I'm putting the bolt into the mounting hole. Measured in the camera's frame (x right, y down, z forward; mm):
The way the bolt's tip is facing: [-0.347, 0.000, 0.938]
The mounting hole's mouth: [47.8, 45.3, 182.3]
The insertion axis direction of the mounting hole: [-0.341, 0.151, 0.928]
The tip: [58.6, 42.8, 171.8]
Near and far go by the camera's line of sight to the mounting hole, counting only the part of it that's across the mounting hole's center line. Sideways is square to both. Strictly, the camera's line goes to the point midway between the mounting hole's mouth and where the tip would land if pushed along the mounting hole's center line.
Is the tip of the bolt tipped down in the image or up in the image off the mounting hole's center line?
up

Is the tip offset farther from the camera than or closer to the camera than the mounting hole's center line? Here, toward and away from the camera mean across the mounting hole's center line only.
farther

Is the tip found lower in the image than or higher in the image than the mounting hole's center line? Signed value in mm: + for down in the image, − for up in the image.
-1.6

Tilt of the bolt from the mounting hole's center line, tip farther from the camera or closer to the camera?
closer
